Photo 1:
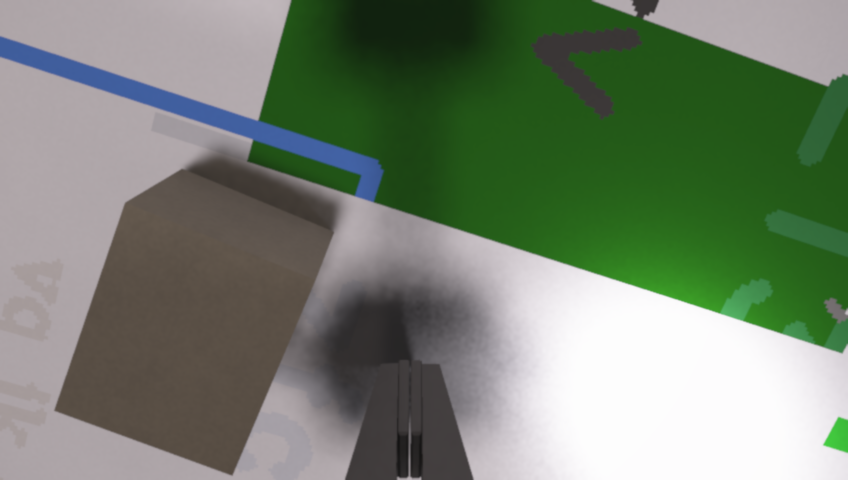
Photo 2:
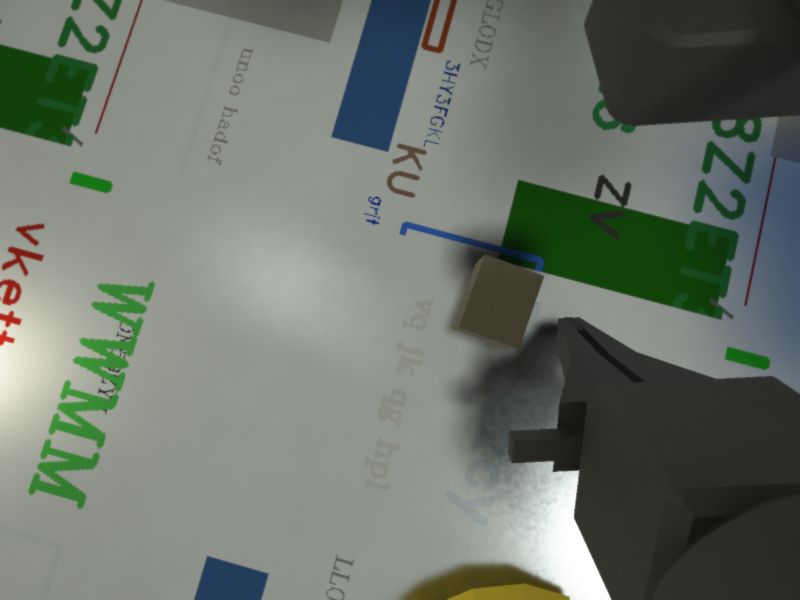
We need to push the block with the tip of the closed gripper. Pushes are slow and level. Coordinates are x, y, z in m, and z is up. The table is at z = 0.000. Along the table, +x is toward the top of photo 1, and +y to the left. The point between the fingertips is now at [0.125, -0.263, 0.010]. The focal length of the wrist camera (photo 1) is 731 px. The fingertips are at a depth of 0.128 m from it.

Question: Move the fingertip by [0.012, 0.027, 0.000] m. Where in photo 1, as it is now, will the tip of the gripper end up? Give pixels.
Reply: [249, 322]

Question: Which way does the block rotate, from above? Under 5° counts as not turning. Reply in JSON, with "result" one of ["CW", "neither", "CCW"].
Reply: {"result": "neither"}

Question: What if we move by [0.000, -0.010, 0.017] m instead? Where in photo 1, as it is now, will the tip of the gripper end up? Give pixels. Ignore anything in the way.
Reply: [474, 435]
